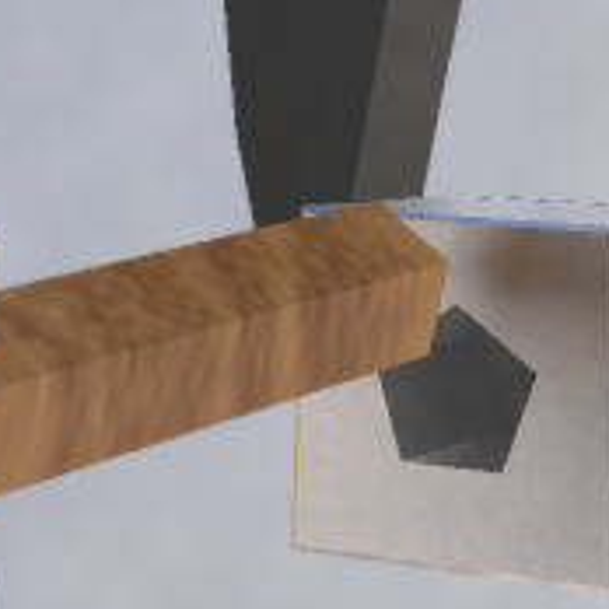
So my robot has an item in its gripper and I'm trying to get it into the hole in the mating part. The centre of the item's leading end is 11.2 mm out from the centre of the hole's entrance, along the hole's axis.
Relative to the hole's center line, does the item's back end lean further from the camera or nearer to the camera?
Further

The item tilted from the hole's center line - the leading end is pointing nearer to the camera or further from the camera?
Nearer

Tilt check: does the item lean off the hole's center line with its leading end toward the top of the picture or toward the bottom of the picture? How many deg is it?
4° up

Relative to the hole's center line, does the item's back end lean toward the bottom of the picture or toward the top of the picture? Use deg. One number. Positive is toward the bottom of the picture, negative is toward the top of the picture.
4

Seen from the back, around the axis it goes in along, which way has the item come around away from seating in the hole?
Counterclockwise

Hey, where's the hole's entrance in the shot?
x=453, y=394

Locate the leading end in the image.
x=382, y=283

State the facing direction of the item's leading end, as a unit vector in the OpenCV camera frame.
[0.67, -0.07, 0.74]

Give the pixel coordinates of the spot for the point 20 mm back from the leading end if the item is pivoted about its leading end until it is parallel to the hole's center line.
x=230, y=305

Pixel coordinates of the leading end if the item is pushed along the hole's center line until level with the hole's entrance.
x=452, y=273
